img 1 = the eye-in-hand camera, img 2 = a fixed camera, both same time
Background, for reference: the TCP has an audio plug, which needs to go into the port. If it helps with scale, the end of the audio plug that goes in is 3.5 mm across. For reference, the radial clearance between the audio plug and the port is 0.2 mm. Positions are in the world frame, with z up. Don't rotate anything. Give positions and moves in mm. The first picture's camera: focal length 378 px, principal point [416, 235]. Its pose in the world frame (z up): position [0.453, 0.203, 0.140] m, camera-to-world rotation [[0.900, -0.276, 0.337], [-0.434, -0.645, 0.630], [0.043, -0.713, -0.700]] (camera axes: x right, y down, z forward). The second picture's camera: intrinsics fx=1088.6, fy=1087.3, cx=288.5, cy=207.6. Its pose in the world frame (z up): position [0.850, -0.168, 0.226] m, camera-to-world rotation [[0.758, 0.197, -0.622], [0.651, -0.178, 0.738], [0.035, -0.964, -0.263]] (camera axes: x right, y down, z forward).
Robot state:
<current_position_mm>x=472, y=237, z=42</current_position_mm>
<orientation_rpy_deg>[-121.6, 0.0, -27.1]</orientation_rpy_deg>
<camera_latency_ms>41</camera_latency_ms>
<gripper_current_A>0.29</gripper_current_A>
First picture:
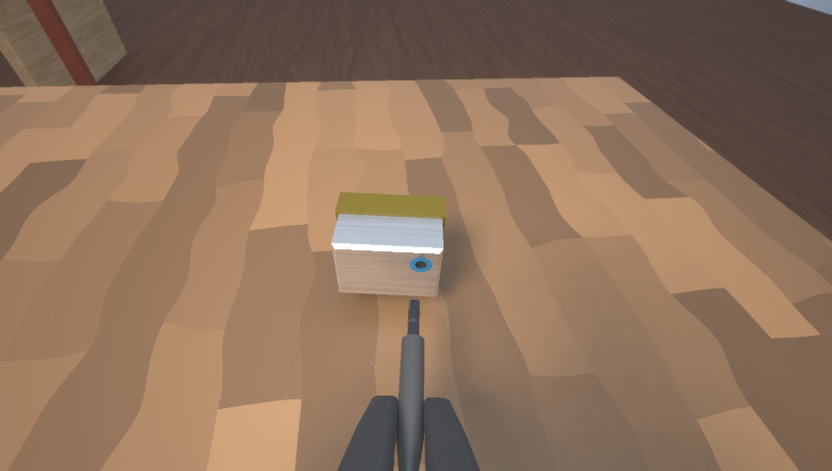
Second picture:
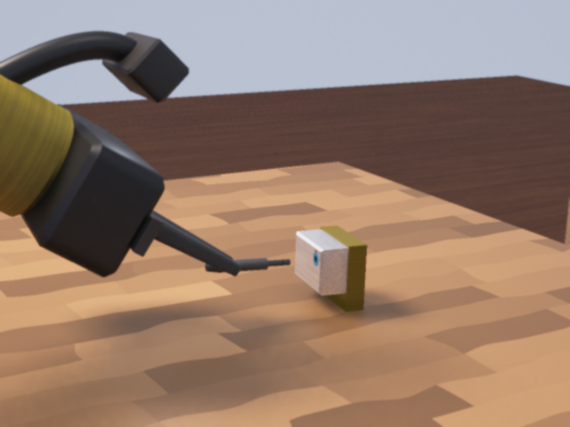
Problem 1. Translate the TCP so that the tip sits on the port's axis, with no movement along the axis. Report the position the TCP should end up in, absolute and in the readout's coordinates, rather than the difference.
x=474, y=236, z=43
